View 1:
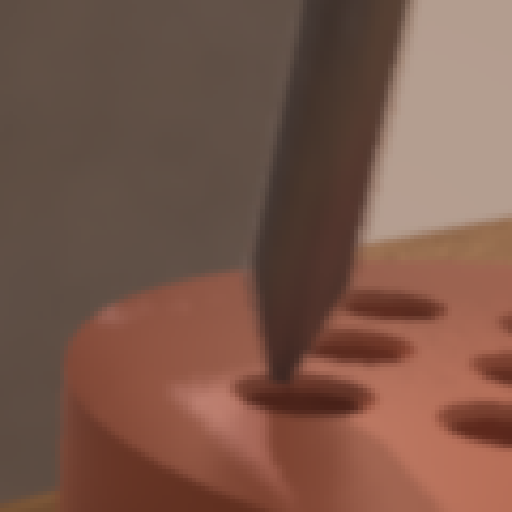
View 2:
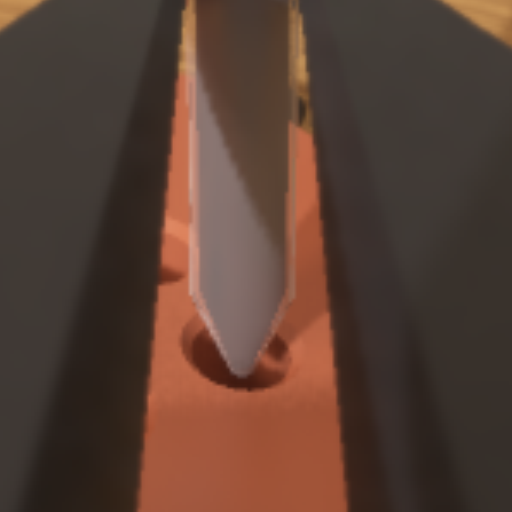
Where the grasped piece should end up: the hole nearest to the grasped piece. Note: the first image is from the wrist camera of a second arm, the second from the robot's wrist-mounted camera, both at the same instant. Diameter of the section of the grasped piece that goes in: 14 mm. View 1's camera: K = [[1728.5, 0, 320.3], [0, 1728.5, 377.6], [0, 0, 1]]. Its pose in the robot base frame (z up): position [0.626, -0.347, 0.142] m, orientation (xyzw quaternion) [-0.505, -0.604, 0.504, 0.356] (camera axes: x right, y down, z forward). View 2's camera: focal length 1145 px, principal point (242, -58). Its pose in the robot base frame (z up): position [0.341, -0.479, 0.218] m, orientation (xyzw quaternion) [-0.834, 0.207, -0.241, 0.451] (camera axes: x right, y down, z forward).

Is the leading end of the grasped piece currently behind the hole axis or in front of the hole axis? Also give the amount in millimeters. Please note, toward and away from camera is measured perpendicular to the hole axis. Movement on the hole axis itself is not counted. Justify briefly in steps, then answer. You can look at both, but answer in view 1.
View 1: tip at (279, 379), hole at (304, 393)
View 2: tip at (242, 367), hole at (242, 344)
Let g be the gap along the axis, d the offset away from view 1's camera, and s the offset to the right in view 1
s ≈ -3.2 mm
In view 1 it looks 1.5 mm out along the axis: 0.96 g + 0.29 d = 1.5
In view 2 it looks -2.9 mm out along the axis: 0.76 g - 0.54 d + 0.36 s = -2.9
Solving: g = 0.4 mm, d = 3.8 mm
Answer: 3.8 mm behind
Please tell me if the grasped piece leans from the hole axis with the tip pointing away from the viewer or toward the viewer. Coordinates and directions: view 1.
toward
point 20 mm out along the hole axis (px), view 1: (317, 231)
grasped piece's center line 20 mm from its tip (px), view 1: (311, 221)
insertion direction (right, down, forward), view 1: [-0.08, 0.96, 0.28]
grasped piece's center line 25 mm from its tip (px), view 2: (242, 212)
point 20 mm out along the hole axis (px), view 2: (260, 229)
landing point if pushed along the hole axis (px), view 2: (242, 369)
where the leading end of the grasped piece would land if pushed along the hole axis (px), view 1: (279, 382)
